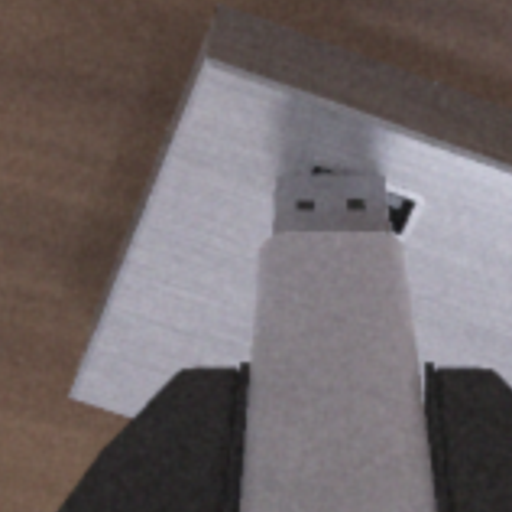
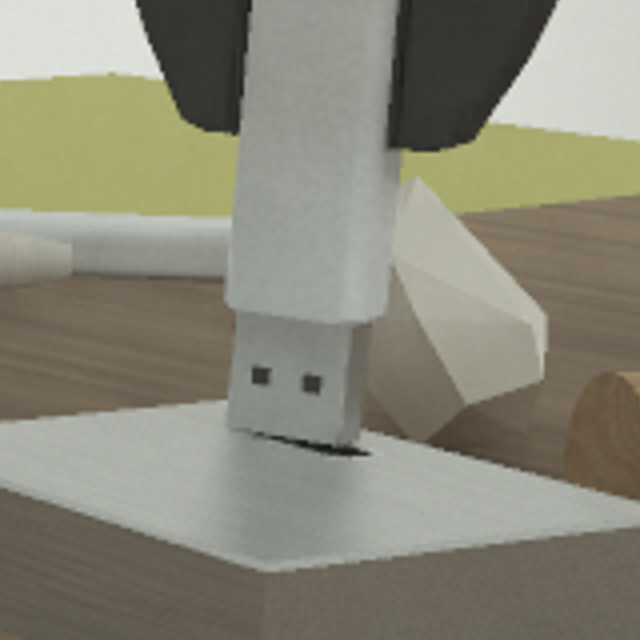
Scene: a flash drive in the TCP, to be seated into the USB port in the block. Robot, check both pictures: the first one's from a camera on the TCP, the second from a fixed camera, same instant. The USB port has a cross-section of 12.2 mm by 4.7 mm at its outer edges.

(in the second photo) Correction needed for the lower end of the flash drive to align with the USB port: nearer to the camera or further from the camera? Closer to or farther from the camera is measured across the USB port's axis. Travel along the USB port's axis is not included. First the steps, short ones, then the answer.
The second photo: leading end at [291, 435], USB port at [314, 444]
The first photo: leading end at [330, 191], USB port at [358, 200]
Let g be the gap along the axis, d the offset away from the second photo's camera, and s the offset to the right in the second photo
s ≈ -2.2 mm
In the second photo it looks 0.8 mm out along the axis: 0.98 g + 0.2 d = 0.8
In the first photo it looks -1.0 mm out along the axis: 0.56 g - 0.75 d - 0.34 s = -1.0
Solving: g = 0.3 mm, d = 2.6 mm
=> Nearer
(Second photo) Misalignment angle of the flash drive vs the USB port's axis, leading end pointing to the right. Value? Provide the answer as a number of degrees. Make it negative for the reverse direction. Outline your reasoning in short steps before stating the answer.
Leading end at [291, 435]
30 mm back along its center line: [322, 123]
If it were straight, that would be at [317, 122]
The difference has a component of 4.8 px to the right
At about 11.03 px/mm, that's 4.8 / 11.03 = 0.4 mm
Its tail end leans asin(0.4 / 30) = 1° that way, so its leading end points to the left
=> -1
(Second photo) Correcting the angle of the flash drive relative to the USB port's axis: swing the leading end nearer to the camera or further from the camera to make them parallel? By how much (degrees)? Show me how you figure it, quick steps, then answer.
If it were straight, the flash drive would be seen about 79° from end-on
It's seen about 78° from end-on
Its tail end leans 79 - 78 = 1° nearer to the camera, so its leading end points further from the camera
=> Nearer, 1°
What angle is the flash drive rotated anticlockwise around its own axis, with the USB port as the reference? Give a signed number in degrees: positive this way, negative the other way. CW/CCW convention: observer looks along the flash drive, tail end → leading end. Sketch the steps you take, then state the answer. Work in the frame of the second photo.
Across its leading end, its midline runs from [235, 425] to [349, 445]
Matched to the USB port, that would run from [250, 422] to [334, 448]
So it's rolled about 22° anticlockwise
=> 22
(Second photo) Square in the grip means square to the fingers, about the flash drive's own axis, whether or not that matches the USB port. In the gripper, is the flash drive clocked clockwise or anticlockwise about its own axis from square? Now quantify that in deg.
0°
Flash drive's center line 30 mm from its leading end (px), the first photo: [335, 403]
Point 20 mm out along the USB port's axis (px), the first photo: [362, 329]
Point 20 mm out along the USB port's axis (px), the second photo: [332, 236]
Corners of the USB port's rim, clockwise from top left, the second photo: [252, 434], [290, 430], [378, 454], [339, 458]
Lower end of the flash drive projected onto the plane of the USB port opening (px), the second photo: [291, 437]
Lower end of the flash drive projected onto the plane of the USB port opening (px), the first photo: [330, 189]
